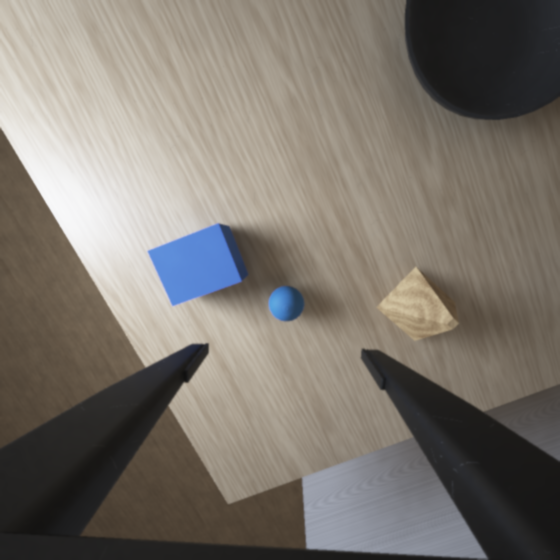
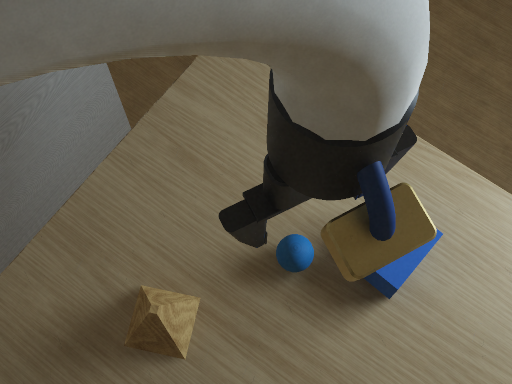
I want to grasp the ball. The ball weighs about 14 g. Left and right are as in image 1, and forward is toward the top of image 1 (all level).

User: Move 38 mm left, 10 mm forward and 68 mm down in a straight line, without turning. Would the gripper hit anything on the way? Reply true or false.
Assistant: false
